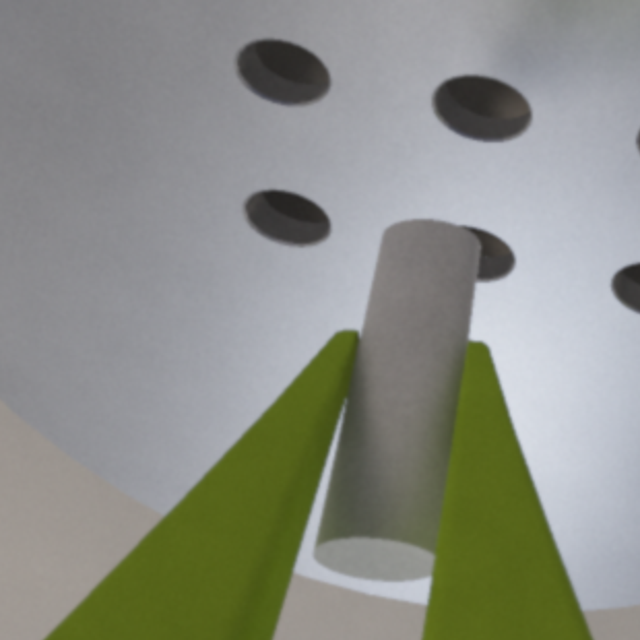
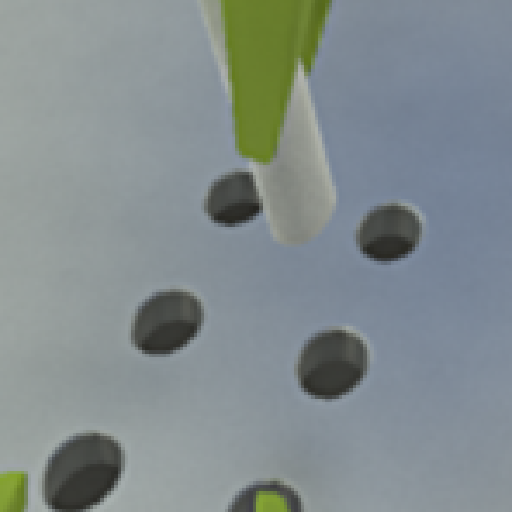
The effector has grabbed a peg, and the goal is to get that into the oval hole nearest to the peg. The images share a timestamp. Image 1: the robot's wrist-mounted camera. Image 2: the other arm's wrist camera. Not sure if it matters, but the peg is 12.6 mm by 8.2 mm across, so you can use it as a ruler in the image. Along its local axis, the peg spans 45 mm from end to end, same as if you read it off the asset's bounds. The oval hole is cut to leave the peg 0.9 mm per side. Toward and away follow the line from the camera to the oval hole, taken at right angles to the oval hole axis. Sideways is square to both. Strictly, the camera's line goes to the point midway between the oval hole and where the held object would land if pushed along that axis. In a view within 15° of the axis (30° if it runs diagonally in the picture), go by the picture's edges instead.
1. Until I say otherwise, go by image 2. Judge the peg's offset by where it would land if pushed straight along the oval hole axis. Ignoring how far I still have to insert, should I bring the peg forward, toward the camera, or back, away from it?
I should bring it forward.
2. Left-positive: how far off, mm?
5 mm
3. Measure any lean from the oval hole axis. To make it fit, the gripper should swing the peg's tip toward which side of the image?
Left
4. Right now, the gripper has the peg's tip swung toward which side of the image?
Right
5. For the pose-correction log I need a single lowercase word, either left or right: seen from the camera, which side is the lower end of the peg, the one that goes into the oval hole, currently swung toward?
right
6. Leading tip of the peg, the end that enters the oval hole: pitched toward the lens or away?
Away
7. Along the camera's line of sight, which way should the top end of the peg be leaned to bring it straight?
Away from the camera
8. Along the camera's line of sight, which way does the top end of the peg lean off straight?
Toward the camera
